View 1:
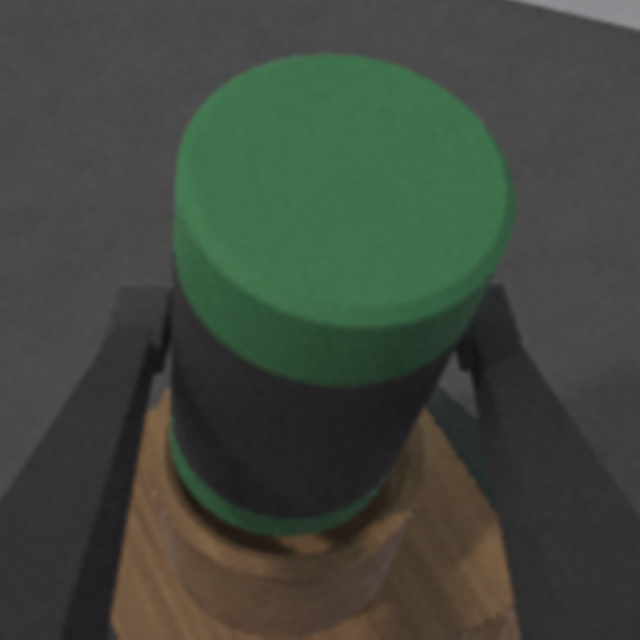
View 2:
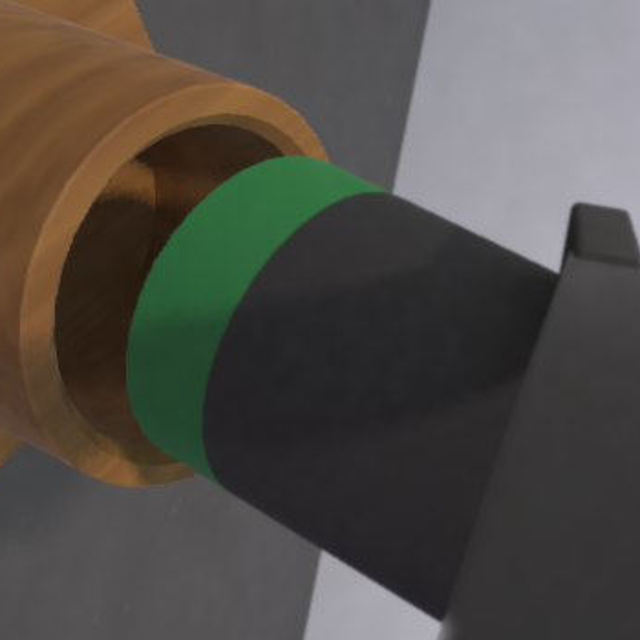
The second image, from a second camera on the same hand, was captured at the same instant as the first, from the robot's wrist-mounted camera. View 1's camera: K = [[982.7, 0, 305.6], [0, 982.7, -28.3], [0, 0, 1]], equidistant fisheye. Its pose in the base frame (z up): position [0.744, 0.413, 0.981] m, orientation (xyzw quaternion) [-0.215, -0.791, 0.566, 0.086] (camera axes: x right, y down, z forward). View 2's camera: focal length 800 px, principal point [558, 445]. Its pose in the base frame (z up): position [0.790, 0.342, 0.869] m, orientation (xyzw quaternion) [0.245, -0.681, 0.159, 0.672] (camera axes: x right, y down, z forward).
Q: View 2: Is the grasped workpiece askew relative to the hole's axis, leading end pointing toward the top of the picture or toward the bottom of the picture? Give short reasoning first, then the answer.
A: Leading end at [256, 311]
30 mm back along its center line: [415, 398]
If it were straight, that would be at [422, 384]
The difference has a component of 16.2 px toward the bottom of the picture
At about 6.86 px/mm, that's 16.2 / 6.86 = 2.4 mm
Its back end leans asin(2.4 / 30) = 5° that way, so its leading end points toward the top of the picture
Answer: up
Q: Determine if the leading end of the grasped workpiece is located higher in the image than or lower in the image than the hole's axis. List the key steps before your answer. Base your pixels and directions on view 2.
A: Leading end at [256, 311], hole at [216, 300]
Gap along the axis ≈ 8.2 mm
Pushed straight in, it lands at [214, 293]
Its miss has a component of 6.0 px toward the top of the picture
Scale that way ≈ 6.35 px/mm
Offset = 6.0 / 6.35 = 0.9 mm
Answer: higher
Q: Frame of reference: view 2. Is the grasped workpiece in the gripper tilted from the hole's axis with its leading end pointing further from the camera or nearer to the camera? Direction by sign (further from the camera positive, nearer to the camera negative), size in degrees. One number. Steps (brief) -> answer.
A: Leading end at [256, 311]
30 mm back along its center line: [415, 398]
If it were straight, that would be at [422, 384]
The difference has a component of 0.8 px further from the camera
At about 2.84 px/mm, that's 0.8 / 2.84 = 0.3 mm
Its back end leans asin(0.3 / 30) = 1° that way, so its leading end points nearer to the camera
Answer: -1
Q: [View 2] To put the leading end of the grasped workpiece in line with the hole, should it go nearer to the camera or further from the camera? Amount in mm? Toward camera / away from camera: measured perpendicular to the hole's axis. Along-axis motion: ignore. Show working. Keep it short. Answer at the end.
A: View 2: leading end at [256, 311], hole at [216, 300]
View 1: leading end at [281, 435], hole at [287, 448]
Let g be the gap along the axis, d the offset away from view 2's camera, and s the offset downward in view 2
s ≈ -1.0 mm
In view 2 it looks 5.7 mm out along the axis: 0.78 g + 0.62 d = 5.7
In view 1 it looks -1.4 mm across the axis (right is positive): 0.49 d + 0.87 s = -1.4
Solving: g = 8.2 mm, d = -1.1 mm
Answer: 1.1 mm further
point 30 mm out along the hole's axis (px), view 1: [292, 390]
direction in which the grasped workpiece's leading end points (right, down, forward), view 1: [-0.12, 0.76, 0.64]
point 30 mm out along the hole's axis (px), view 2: [375, 370]
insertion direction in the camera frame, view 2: [-0.89, -0.39, 0.23]
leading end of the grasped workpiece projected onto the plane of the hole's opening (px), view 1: [280, 449]
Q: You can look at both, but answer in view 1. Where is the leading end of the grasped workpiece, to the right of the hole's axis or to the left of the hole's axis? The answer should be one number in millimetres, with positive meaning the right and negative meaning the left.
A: -1.4
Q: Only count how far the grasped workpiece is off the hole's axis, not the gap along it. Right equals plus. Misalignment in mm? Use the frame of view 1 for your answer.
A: -1.4 mm
